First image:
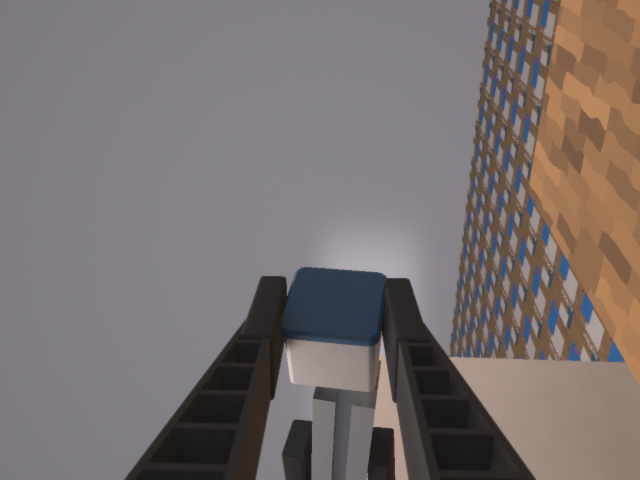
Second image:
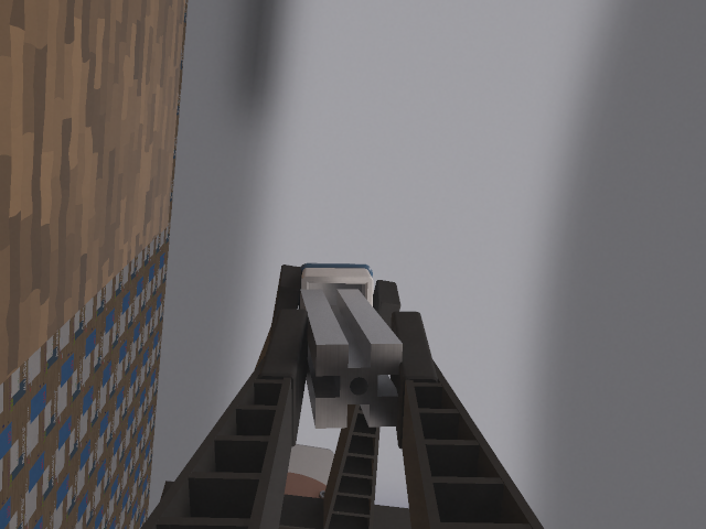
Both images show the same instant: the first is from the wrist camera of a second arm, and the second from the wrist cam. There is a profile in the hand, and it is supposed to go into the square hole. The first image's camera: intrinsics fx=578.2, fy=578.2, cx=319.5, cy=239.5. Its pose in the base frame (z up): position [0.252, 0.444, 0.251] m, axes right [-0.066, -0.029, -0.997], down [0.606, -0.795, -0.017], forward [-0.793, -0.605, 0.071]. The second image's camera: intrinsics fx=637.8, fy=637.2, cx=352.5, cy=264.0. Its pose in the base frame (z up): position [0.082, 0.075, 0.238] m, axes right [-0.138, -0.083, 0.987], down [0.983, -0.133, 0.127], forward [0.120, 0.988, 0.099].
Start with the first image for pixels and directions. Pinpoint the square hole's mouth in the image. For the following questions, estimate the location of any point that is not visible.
(338, 356)

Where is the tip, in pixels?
(348, 378)

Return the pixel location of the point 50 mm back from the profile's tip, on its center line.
(341, 462)

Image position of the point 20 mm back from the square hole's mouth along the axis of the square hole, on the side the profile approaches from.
(340, 395)

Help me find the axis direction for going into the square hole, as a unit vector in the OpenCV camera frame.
[-0.06, -0.80, -0.60]

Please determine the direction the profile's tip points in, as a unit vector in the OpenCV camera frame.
[0.02, -0.79, -0.61]

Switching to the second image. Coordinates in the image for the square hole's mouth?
(336, 311)

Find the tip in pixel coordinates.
(329, 317)

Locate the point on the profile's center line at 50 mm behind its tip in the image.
(346, 357)

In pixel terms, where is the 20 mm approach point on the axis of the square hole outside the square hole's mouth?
(338, 323)

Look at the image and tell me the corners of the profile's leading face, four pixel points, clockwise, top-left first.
(300, 289), (358, 289), (357, 345), (299, 346)

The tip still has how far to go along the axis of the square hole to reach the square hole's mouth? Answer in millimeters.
11 mm

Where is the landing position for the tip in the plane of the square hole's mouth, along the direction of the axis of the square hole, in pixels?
(328, 311)

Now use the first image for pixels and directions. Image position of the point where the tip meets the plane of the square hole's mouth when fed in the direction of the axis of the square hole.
(347, 357)

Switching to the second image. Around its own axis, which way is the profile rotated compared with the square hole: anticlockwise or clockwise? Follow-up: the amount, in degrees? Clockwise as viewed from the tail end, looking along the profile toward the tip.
0.0 degrees

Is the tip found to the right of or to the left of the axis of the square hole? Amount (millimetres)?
Left, 3 mm

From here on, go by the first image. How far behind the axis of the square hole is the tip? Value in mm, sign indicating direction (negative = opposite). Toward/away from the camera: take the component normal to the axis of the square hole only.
-1
